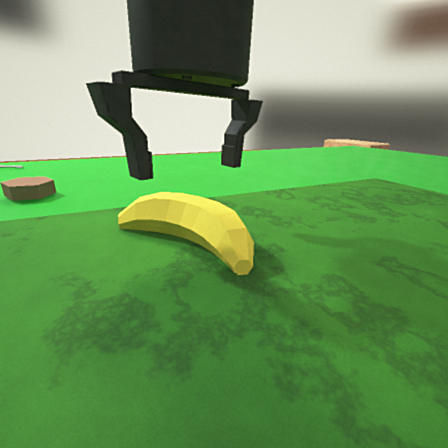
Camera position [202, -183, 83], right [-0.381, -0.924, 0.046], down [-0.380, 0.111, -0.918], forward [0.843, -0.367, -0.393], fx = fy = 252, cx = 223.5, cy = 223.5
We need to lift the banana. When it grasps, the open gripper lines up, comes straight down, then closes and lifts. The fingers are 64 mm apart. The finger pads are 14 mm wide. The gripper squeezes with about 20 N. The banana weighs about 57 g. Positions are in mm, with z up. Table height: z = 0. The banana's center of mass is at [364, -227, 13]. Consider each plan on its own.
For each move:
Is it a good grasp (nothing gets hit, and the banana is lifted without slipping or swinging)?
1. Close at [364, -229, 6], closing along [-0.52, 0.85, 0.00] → Yes.
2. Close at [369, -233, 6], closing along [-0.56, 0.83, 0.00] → Yes.
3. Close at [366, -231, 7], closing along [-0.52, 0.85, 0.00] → Yes.
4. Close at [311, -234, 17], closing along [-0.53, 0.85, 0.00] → No.
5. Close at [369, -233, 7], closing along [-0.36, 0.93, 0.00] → Yes.
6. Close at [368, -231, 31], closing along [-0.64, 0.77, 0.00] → No.
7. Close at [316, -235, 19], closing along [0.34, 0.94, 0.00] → No.
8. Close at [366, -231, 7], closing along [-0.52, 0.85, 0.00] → Yes.
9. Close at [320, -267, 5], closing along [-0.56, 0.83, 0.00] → No.
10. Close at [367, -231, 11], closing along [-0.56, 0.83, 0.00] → Yes.
